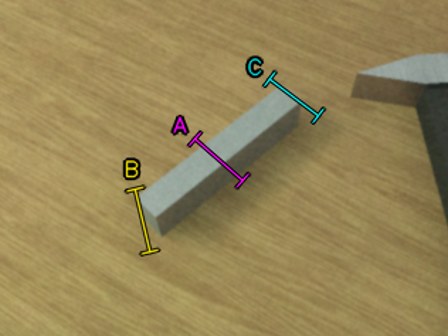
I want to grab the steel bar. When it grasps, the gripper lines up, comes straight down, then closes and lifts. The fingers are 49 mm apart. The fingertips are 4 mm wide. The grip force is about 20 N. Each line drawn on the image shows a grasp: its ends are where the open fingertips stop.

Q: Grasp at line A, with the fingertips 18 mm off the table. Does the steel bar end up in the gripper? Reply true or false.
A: true
